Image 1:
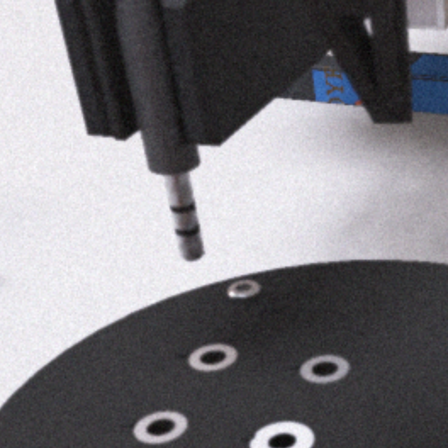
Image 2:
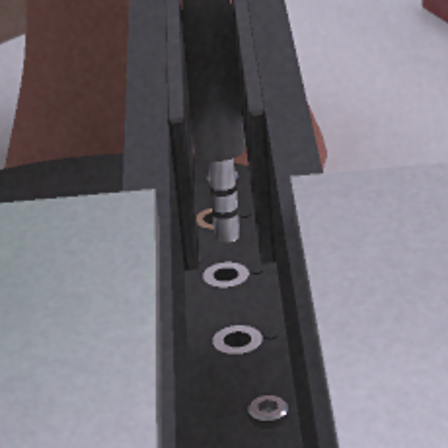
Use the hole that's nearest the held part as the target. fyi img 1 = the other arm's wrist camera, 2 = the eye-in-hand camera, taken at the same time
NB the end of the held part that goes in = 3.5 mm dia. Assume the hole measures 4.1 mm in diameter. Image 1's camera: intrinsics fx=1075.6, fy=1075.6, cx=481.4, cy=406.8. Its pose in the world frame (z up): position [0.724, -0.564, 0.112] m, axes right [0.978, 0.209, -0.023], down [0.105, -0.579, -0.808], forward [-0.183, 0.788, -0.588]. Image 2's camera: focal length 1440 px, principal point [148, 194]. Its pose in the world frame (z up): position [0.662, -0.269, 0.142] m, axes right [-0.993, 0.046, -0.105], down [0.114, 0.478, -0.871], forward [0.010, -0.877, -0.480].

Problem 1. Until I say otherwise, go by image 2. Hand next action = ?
It's lined up and straight, so slide it straight in.
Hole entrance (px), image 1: [213, 357]
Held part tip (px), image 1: [193, 257]
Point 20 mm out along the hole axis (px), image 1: [188, 238]
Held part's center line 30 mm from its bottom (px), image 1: [150, 44]
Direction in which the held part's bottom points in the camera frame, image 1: [0.02, 0.81, 0.59]
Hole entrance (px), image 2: [237, 339]
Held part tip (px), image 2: [227, 239]
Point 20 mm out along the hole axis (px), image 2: [226, 219]
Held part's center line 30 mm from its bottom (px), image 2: [209, 38]
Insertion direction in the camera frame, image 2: [0.10, 0.87, 0.48]
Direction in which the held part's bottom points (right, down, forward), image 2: [0.11, 0.87, 0.48]
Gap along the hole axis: 17 mm
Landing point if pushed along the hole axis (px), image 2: [237, 339]
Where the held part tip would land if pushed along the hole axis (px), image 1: [213, 357]
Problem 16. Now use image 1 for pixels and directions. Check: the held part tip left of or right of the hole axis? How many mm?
0 mm
